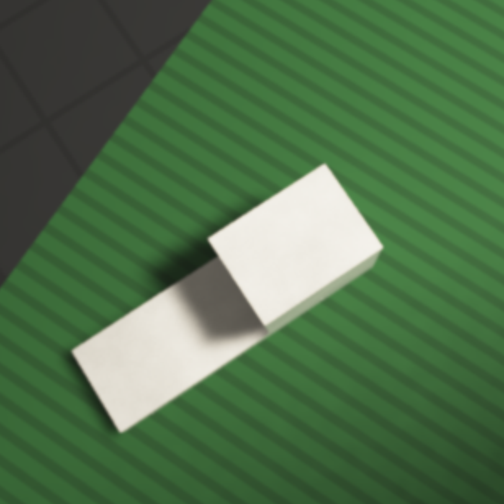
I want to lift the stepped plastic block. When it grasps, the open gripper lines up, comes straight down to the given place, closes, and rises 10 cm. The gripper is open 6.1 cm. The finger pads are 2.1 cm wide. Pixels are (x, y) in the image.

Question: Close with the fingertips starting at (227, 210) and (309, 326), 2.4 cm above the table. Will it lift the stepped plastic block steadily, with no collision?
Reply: Yes.
